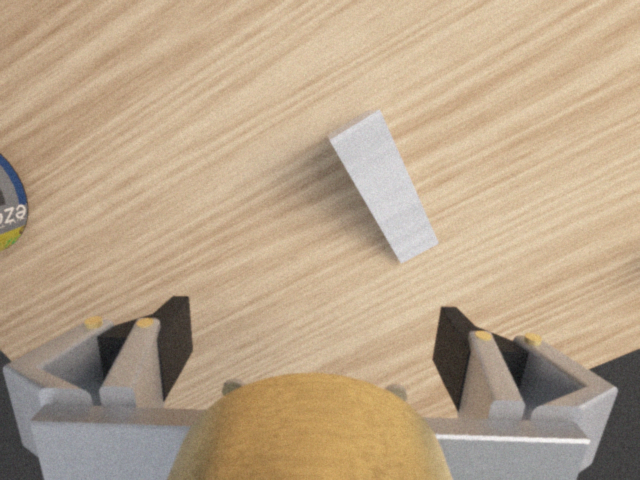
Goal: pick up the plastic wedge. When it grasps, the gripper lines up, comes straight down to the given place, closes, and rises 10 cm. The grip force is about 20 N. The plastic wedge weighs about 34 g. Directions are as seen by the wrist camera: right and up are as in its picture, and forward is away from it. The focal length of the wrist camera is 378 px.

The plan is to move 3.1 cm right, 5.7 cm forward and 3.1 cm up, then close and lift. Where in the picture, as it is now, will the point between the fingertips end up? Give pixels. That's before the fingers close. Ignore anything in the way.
(376, 242)

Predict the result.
It slips out of the fingers as they lift.
